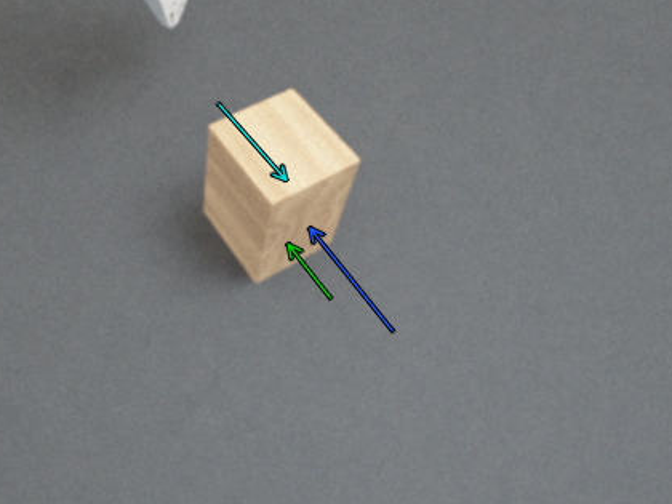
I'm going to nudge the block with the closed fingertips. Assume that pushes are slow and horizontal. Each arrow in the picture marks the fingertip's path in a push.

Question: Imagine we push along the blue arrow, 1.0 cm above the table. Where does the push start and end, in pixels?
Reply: From [392, 330] to [310, 228]

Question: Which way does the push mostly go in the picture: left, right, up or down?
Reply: up

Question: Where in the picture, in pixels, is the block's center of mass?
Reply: [273, 188]

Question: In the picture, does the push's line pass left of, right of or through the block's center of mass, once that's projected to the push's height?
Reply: Right of it

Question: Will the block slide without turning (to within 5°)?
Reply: No
